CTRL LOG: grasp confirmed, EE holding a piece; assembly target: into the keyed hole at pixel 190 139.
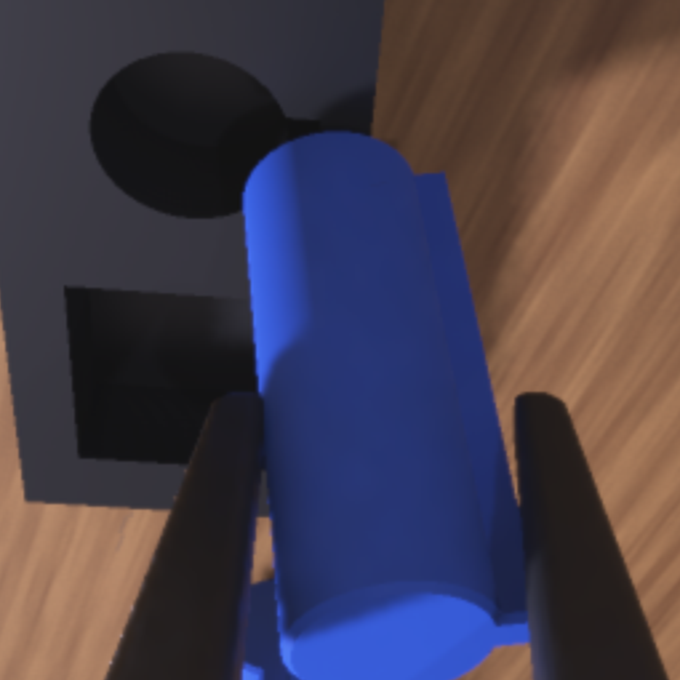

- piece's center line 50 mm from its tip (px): [376, 521]
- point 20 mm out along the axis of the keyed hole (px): [171, 238]
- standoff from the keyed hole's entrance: 2.3 mm
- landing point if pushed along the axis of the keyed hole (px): [330, 182]
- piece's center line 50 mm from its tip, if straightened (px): [312, 489]
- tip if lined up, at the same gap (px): [188, 150]
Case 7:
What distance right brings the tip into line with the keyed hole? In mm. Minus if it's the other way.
-18.2
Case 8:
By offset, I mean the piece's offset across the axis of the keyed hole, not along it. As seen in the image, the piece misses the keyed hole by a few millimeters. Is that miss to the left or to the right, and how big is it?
To the right, 18.2 mm
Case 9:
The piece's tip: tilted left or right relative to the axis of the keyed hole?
left
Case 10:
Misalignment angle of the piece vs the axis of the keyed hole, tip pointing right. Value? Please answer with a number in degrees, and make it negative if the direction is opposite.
-8
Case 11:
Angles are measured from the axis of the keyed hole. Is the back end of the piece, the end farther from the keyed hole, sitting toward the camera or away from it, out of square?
Away from it
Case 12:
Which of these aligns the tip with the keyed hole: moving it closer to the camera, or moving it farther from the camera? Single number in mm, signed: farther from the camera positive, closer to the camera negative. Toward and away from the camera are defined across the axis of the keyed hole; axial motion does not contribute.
-3.7
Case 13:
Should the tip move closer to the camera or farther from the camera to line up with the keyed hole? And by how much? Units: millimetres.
closer, 3.7 mm
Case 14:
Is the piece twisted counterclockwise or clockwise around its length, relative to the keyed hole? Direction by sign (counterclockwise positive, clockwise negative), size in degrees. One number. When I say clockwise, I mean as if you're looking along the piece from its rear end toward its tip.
+6
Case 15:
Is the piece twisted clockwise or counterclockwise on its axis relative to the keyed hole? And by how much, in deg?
counterclockwise, 6°
